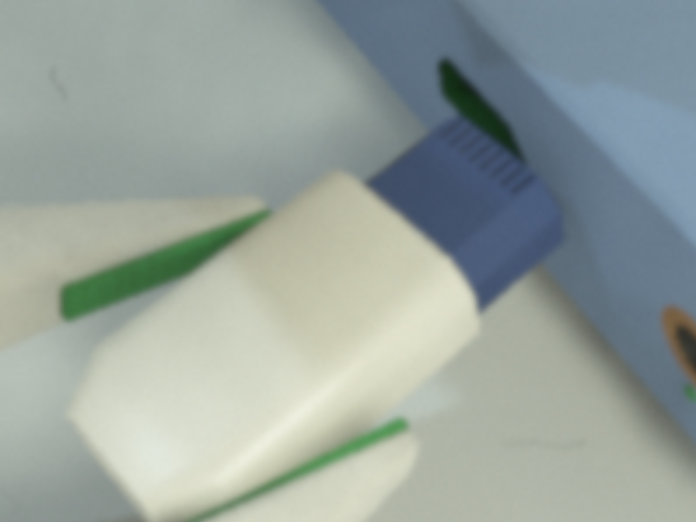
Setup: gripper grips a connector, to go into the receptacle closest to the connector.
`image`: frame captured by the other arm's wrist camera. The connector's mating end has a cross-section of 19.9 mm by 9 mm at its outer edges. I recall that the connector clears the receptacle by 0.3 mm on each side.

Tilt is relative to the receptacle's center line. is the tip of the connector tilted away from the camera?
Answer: yes

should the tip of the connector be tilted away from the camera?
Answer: no

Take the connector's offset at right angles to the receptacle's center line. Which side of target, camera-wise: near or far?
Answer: Near.

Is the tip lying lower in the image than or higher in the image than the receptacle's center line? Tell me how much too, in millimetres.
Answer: Lower, 7 mm

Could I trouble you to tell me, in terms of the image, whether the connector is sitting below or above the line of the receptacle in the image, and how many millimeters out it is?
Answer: Below, 7 mm

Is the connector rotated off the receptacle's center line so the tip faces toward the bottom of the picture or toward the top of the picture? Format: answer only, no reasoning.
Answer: Up
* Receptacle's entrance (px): (480, 116)
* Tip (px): (503, 169)
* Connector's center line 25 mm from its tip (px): (337, 303)
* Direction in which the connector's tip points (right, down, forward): [0.72, -0.52, 0.46]
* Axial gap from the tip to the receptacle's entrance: 4 mm
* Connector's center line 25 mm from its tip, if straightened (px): (313, 273)
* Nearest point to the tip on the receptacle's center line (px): (455, 129)
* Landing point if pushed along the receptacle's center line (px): (529, 155)
